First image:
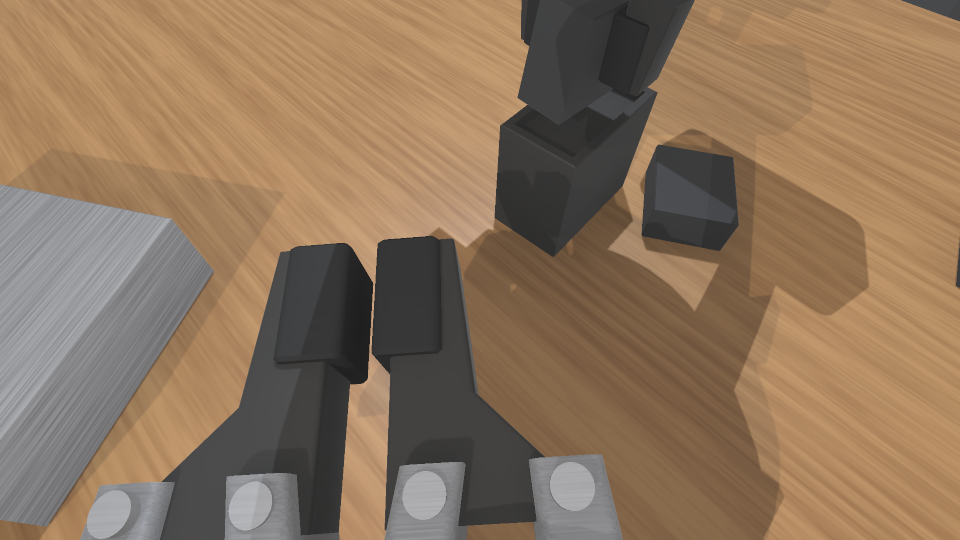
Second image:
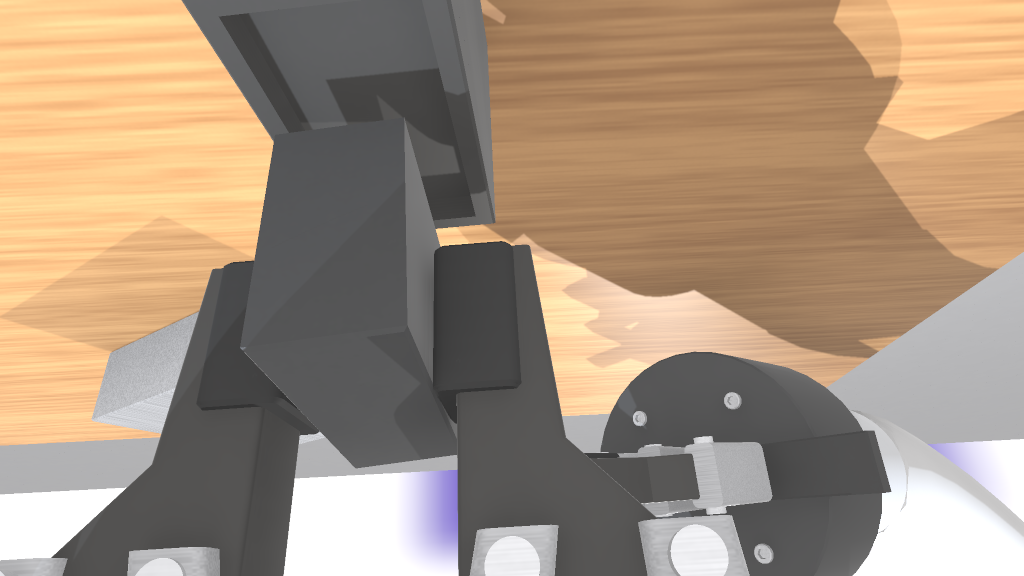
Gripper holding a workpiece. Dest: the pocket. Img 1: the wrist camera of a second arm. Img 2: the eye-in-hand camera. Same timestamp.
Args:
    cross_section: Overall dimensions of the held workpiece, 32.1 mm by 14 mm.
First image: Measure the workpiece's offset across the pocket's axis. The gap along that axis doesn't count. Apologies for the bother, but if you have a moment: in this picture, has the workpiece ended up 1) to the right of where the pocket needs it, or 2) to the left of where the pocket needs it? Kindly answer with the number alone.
2
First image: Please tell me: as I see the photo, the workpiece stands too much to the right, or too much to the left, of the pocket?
Too much to the left
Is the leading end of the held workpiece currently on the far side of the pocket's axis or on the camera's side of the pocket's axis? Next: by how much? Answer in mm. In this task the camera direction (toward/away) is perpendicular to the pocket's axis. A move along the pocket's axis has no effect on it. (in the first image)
Camera's side, 5.0 mm
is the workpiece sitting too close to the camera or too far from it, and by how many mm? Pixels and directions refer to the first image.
too close to the camera, 5.0 mm
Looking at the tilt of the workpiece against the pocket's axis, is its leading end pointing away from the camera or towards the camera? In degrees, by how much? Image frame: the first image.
Towards, 4°
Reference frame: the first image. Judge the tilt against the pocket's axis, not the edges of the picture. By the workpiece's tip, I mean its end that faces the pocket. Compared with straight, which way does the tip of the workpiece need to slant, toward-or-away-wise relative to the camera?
Away from the camera
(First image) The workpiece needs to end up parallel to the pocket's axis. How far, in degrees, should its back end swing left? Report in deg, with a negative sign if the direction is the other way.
6
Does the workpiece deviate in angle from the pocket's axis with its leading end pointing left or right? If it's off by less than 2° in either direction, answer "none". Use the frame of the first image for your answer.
Left
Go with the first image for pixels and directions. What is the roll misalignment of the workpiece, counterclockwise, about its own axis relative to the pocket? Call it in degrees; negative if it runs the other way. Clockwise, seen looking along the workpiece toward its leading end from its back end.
-1
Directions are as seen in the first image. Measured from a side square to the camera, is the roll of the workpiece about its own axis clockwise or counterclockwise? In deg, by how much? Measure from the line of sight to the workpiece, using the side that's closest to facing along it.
Clockwise, 25°
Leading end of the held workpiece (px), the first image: (572, 90)
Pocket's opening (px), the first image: (581, 107)
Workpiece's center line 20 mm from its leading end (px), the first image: (597, 17)
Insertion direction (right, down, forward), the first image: [-0.01, 0.56, 0.83]
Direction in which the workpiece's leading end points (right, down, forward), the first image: [-0.14, 0.58, 0.80]
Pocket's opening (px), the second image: (375, 138)
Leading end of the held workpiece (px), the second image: (378, 220)
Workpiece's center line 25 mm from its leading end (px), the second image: (375, 398)
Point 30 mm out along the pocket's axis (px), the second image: (359, 359)
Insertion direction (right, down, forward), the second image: [-0.05, -0.88, 0.47]
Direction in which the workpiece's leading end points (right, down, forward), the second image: [-0.11, -0.82, 0.56]
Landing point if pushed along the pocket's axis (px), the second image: (381, 169)
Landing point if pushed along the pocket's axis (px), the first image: (567, 115)
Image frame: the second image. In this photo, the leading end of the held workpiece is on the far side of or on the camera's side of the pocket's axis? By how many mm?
Far side, 6.0 mm
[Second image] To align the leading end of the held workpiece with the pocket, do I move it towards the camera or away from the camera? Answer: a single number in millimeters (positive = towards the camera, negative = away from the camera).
6.0
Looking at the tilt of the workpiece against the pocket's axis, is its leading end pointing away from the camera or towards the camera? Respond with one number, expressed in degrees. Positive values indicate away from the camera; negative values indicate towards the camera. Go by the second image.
7
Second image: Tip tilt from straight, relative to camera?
7° away from the camera.
